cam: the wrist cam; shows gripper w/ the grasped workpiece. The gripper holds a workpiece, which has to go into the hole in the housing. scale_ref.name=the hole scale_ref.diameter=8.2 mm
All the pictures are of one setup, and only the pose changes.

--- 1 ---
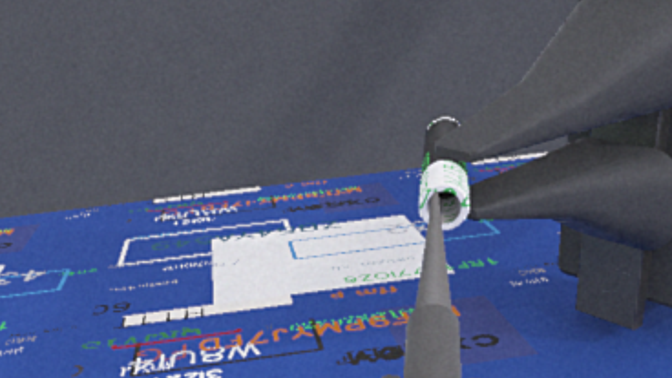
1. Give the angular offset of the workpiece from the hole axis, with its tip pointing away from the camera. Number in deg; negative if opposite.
-3
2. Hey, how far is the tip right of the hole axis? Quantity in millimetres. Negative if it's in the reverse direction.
-2.0
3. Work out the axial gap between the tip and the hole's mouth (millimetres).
2.6

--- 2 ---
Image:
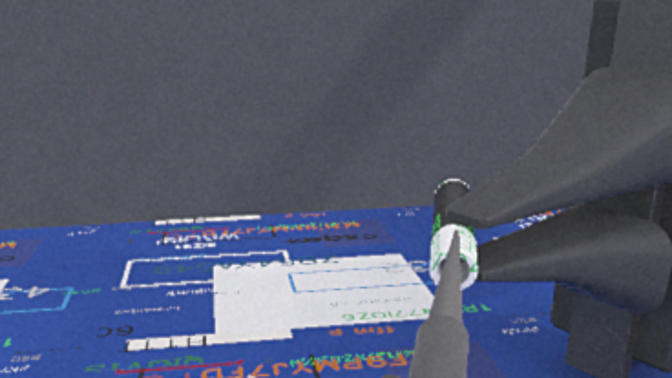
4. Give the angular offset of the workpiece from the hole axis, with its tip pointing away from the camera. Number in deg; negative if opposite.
2
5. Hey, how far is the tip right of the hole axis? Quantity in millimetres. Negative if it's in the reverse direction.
0.8
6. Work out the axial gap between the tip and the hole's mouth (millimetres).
7.7

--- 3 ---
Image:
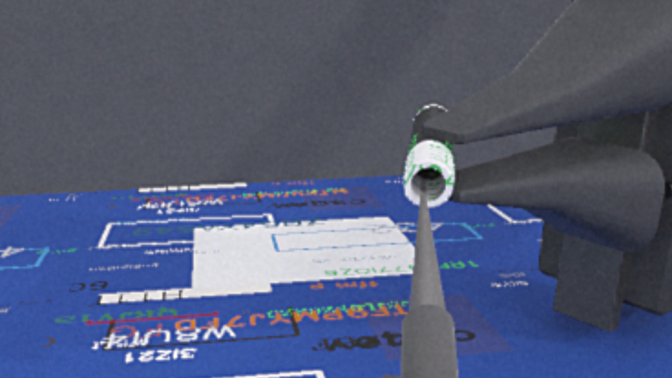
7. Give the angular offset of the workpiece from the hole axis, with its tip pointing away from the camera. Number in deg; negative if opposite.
-4
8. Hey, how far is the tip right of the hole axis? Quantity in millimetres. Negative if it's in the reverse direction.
-0.9
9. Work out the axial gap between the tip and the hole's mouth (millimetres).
4.7
